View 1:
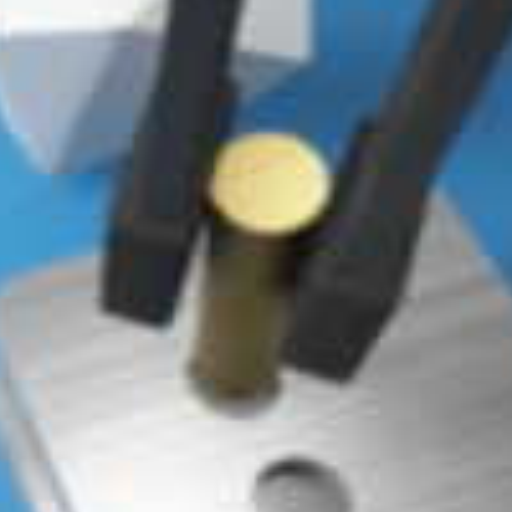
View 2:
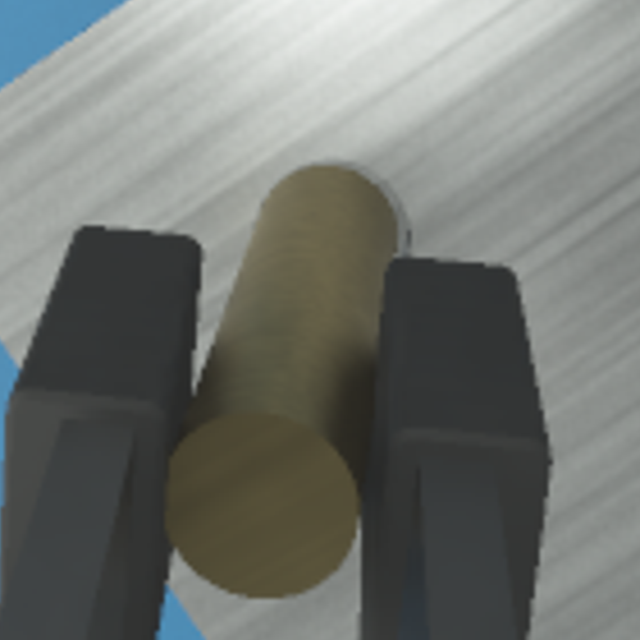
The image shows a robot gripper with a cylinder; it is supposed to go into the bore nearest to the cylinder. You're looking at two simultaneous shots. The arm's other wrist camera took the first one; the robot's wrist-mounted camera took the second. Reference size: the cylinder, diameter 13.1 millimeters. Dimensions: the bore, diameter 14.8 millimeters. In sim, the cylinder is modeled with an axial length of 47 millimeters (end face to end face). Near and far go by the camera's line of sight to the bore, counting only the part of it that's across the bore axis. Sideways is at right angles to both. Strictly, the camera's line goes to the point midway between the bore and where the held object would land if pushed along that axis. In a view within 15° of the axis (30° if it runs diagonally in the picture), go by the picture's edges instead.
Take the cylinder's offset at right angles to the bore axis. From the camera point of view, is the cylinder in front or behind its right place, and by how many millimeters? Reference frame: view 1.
Behind, 1.0 mm

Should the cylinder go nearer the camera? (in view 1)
Yes

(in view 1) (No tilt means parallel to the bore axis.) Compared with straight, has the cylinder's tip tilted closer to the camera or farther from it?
Farther from the camera.

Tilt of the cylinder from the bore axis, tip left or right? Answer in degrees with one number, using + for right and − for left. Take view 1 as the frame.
4
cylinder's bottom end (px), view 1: [235, 362]
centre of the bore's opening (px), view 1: [234, 378]
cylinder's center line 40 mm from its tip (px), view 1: [262, 215]
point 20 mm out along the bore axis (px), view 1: [262, 299]
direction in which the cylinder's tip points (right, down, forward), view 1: [0.06, 0.37, 0.93]
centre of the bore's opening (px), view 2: [331, 238]
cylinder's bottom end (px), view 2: [327, 232]
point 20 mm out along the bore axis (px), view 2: [331, 295]
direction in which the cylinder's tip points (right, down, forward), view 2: [0.12, -0.17, 0.98]
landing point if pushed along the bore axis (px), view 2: [328, 226]
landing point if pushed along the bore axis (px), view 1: [232, 371]

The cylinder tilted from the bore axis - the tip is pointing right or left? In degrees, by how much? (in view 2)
right, 5 degrees

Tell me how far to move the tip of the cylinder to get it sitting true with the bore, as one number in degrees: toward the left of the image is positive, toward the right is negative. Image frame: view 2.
5°

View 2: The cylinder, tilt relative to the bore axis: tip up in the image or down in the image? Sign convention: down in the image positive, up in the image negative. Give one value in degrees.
-9

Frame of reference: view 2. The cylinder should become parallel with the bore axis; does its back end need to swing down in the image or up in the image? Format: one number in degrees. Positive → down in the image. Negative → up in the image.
-9
